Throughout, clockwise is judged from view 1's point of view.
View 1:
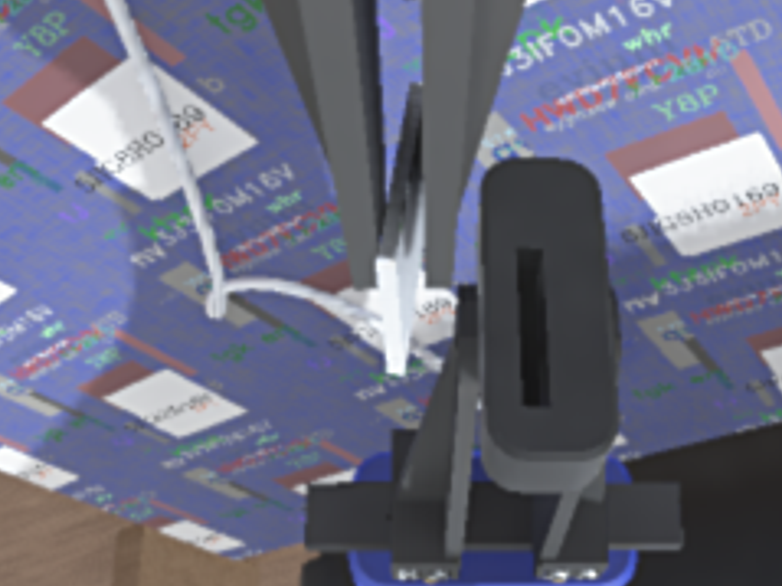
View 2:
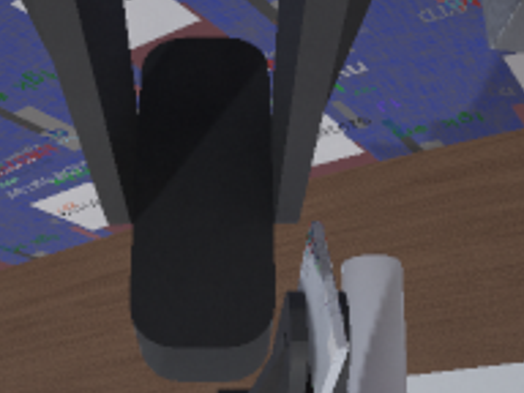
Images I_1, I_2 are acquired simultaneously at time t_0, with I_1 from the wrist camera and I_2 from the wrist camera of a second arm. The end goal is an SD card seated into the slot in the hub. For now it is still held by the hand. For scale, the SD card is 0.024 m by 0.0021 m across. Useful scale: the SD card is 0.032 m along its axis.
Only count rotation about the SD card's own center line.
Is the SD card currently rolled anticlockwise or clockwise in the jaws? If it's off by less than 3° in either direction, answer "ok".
Clockwise
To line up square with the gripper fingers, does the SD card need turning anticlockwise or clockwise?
Anticlockwise
